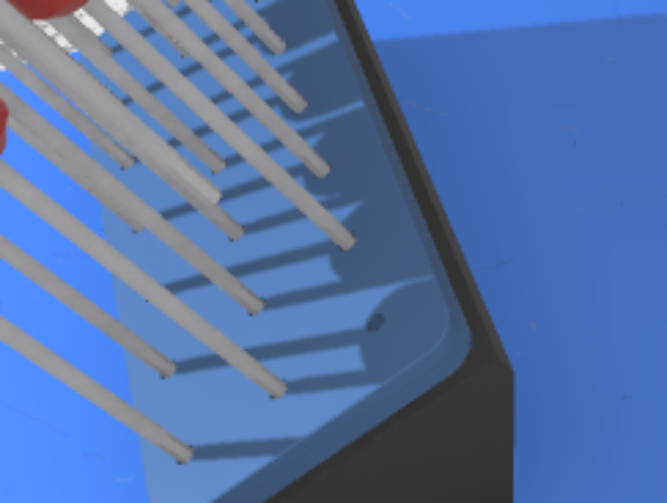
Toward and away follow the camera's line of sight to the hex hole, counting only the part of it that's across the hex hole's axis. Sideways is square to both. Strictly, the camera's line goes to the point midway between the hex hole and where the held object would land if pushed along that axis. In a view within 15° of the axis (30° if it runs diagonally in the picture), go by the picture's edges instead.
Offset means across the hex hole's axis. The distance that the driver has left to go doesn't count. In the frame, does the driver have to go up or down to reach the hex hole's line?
It has to go up in the frame.
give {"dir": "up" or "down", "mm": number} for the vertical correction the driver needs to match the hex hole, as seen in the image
{"dir": "up", "mm": 2.2}
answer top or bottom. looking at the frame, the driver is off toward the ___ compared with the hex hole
bottom
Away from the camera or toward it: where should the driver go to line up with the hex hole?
Away from it
